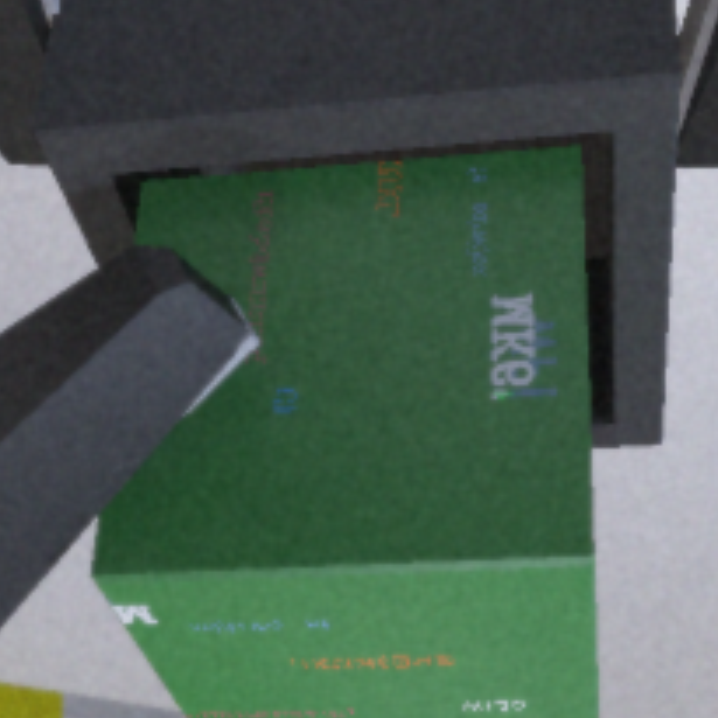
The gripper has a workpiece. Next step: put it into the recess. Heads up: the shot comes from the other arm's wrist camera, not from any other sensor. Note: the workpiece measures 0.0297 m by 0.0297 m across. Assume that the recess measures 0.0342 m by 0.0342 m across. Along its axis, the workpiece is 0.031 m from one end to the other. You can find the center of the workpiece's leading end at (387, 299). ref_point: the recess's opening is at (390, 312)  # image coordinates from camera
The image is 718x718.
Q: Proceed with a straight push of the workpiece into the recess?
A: Not yet. Shift the workpiece 2 mm away from the camera. Then slide it straight in.
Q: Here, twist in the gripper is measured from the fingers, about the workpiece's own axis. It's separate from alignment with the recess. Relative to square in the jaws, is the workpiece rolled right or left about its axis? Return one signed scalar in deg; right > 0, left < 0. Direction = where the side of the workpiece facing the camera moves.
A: +26
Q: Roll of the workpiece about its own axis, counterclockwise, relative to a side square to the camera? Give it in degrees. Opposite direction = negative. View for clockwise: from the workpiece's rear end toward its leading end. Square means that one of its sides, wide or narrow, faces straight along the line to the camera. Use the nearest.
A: +9
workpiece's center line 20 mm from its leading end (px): (378, 529)
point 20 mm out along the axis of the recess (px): (382, 539)
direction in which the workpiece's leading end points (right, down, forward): [0.04, -0.90, 0.43]
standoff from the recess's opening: 0 mm
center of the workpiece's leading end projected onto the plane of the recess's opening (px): (387, 297)
